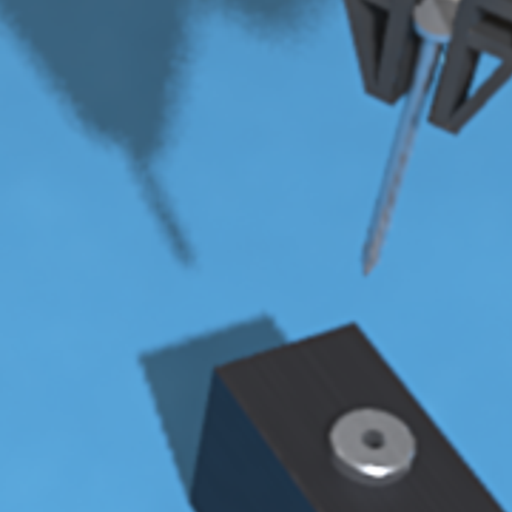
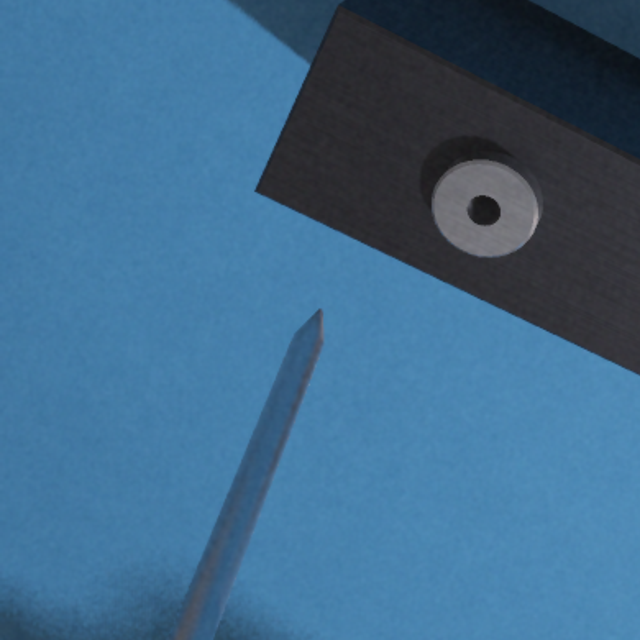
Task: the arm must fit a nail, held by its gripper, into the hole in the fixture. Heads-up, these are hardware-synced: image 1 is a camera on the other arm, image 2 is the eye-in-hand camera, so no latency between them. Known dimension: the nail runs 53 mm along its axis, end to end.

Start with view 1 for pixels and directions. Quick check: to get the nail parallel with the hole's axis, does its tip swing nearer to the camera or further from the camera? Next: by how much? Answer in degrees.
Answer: 12 degrees nearer
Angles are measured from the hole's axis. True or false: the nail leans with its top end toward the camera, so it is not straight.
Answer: True
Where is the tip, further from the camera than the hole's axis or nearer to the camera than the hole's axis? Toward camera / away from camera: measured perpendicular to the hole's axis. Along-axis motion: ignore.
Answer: Further
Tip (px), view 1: [365, 275]
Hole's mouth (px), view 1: [373, 439]
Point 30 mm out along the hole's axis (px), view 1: [415, 295]
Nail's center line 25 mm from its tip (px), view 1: [396, 166]
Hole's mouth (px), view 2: [483, 210]
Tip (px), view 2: [320, 310]
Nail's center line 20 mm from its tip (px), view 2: [253, 479]
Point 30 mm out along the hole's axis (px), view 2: [403, 347]
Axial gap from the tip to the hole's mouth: 27.0 mm
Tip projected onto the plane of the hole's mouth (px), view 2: [409, 193]
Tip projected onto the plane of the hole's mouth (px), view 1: [331, 404]
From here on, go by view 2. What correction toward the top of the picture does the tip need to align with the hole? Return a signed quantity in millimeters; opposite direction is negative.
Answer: -2.1
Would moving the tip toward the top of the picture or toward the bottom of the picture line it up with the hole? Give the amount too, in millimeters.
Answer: 2.1 mm down
